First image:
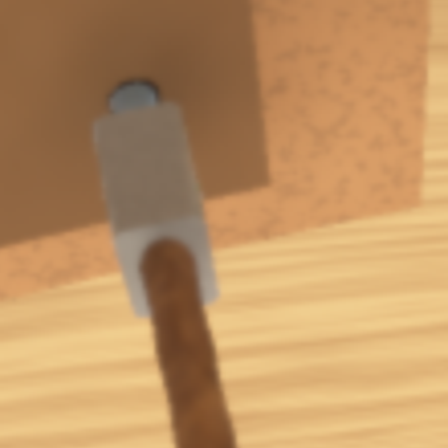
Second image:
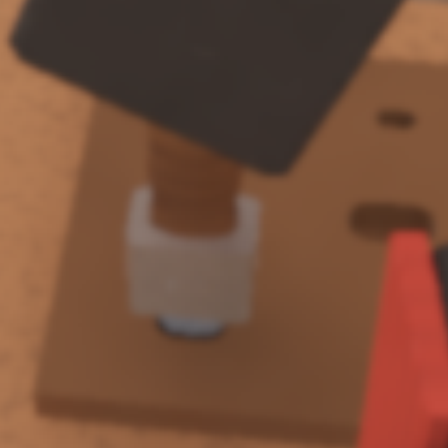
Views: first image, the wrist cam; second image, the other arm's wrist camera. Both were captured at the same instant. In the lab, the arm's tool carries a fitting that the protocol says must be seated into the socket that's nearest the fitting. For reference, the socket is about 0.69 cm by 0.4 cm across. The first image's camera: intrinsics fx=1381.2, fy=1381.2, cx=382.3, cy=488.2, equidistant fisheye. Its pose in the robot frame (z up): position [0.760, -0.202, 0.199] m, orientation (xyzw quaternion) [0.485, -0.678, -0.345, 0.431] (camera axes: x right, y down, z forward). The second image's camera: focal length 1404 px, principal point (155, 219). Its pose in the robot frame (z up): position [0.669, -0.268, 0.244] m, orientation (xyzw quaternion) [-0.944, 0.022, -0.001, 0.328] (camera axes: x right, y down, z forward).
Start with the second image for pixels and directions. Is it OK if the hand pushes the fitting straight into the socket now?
Yes. It's lined up and straight, so slide it straight in.
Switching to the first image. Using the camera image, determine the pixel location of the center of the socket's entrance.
(136, 108)
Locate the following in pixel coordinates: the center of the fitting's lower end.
(135, 109)
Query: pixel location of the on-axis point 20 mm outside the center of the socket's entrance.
(178, 308)
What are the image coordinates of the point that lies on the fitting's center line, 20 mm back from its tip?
(176, 309)
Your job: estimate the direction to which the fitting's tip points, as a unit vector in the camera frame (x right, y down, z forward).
[-0.25, -0.89, 0.39]
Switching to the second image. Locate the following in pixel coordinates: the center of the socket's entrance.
(190, 321)
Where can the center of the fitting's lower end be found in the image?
(191, 319)
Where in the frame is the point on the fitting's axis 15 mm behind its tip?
(193, 230)
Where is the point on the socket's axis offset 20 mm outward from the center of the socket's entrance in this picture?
(192, 198)
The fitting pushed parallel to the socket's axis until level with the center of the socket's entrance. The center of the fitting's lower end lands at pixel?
(191, 320)
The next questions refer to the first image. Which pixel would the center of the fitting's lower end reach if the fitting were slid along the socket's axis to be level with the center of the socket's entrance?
(135, 107)
